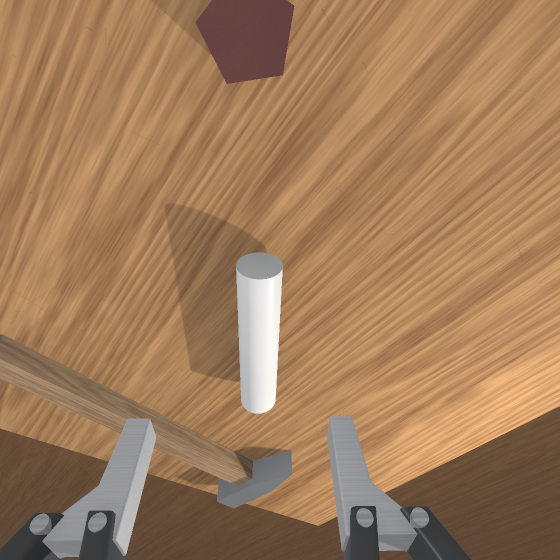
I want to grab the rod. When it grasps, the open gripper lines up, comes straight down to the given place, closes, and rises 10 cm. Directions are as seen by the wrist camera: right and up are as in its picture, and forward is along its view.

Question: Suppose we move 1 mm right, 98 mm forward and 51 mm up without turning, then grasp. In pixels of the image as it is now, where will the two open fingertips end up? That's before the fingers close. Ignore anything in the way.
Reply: (208, 280) and (308, 280)

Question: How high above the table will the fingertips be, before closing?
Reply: 10 mm

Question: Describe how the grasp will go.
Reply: It's held firmly, and lifts cleanly.
